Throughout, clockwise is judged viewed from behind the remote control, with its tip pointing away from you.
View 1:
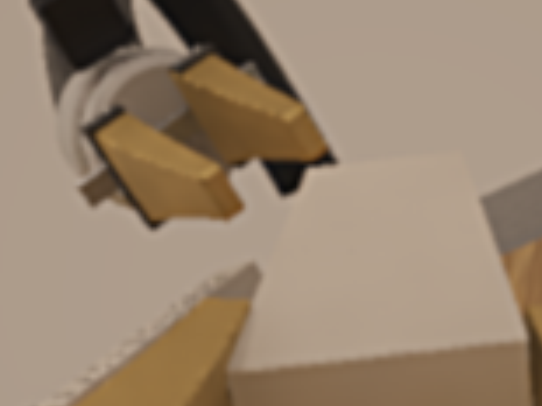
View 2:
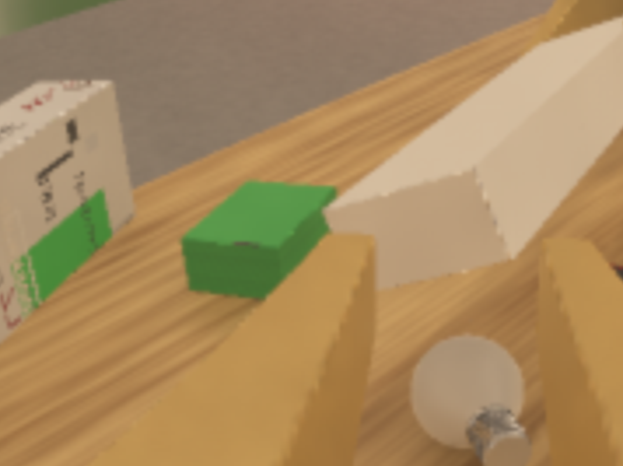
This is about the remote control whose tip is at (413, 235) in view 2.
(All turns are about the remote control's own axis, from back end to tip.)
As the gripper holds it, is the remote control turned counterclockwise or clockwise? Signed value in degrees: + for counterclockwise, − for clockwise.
8

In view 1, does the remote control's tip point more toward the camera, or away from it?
Away
